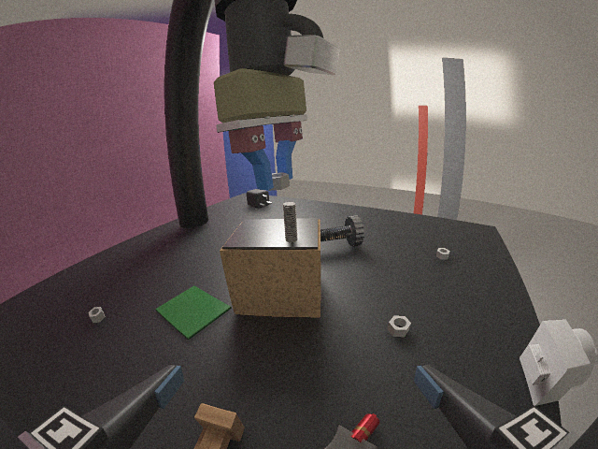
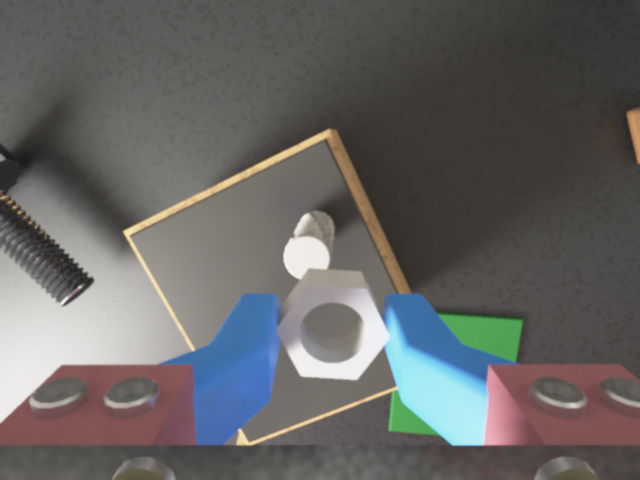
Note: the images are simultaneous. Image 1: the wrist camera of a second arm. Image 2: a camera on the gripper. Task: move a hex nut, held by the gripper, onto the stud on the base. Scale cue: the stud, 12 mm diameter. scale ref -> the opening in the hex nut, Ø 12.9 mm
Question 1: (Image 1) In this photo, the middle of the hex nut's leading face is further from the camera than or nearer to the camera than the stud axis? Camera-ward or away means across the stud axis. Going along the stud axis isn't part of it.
nearer
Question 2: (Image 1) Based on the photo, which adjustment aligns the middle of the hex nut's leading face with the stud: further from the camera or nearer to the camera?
further
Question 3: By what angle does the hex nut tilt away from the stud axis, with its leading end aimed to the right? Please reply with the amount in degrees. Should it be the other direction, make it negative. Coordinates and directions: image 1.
3
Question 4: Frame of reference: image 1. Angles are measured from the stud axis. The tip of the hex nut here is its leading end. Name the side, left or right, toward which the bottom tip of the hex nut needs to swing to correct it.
left
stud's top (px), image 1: (289, 203)
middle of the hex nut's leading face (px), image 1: (276, 187)
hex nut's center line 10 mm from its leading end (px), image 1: (275, 175)
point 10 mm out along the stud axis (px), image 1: (288, 192)
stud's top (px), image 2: (307, 258)
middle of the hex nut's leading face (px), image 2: (331, 311)
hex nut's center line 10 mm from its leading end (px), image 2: (332, 333)
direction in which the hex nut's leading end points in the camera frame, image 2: [0.00, -0.25, 0.97]
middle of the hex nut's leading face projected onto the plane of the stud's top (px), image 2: (333, 286)
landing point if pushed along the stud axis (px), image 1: (278, 205)
